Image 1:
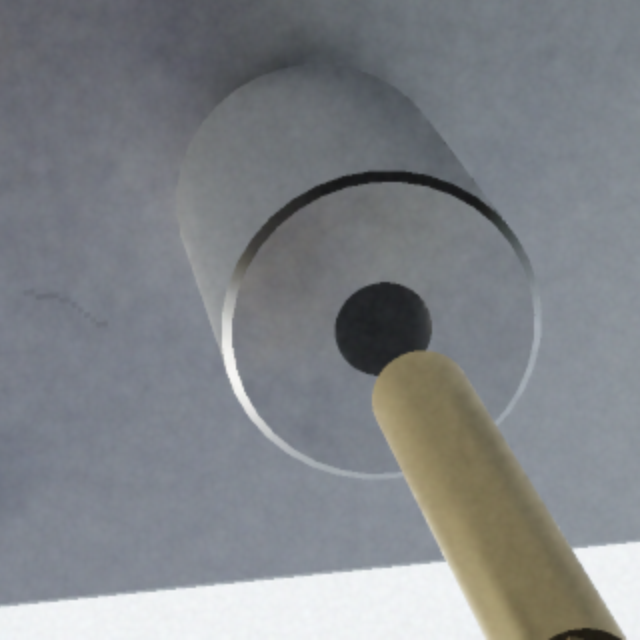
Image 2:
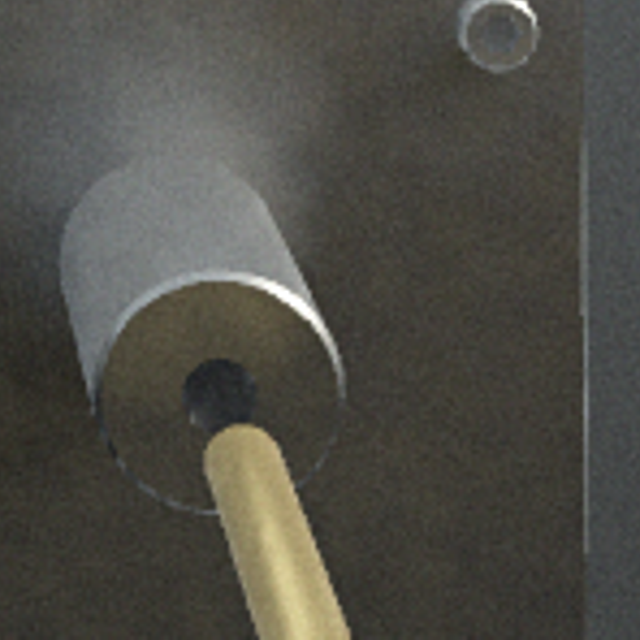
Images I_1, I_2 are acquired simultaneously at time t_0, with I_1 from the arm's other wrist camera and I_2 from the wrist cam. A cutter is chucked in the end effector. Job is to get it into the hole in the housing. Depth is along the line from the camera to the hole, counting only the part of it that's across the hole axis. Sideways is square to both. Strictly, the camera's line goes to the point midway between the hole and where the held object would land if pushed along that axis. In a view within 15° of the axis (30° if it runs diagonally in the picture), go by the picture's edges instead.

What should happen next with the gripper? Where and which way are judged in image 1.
It's lined up and straight, so push it straight in.
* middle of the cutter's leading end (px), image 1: [419, 394]
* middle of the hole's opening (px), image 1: [383, 329]
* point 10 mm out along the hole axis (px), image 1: [429, 415]
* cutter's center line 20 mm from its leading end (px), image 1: [542, 617]
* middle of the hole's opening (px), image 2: [219, 396]
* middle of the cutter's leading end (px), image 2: [241, 458]
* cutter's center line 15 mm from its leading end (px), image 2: [292, 602]
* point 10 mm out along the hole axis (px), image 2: [249, 478]
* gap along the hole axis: 8 mm
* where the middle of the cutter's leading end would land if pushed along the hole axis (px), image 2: [218, 396]
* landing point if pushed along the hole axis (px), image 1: [384, 329]
